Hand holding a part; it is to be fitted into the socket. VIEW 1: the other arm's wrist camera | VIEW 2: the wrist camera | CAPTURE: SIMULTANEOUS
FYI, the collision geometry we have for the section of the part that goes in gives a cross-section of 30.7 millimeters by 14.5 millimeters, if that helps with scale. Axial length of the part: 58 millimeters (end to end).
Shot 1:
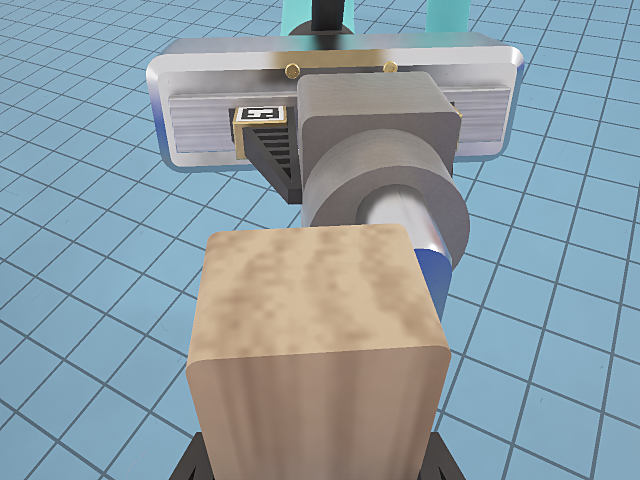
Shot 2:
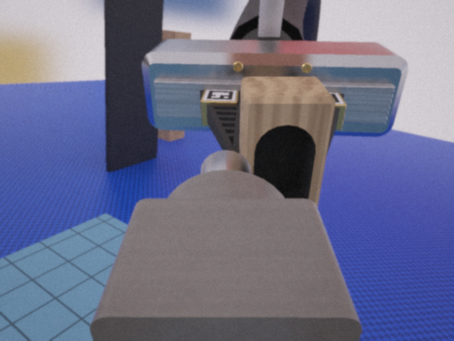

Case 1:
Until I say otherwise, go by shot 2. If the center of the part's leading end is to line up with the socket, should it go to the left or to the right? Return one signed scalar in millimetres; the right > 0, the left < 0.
18.2
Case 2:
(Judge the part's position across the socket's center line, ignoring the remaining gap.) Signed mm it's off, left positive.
18.2 mm
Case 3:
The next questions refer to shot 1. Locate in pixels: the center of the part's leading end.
(407, 309)
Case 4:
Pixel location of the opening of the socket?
(310, 344)
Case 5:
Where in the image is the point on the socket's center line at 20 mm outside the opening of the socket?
(303, 263)
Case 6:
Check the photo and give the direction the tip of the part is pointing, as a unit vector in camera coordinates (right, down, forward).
[0.08, 0.61, -0.79]
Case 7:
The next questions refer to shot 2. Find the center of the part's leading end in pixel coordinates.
(225, 192)
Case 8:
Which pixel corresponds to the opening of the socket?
(282, 175)
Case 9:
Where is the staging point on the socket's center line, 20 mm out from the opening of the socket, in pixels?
(293, 215)
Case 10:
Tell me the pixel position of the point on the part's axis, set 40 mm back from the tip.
(225, 308)
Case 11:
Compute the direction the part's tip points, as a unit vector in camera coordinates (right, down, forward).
[0.00, -0.50, 0.86]
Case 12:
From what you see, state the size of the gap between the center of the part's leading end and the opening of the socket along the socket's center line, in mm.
7.5 mm
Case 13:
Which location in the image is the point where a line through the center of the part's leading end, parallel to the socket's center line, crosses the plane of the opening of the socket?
(225, 179)
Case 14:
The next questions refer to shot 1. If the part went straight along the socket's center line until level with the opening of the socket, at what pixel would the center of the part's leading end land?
(417, 342)
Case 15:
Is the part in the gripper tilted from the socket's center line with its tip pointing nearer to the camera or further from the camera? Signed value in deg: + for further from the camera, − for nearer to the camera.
0
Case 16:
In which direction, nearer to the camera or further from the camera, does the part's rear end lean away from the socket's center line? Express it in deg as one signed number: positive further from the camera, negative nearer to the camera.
0
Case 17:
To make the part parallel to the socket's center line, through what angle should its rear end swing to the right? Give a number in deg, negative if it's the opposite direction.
0
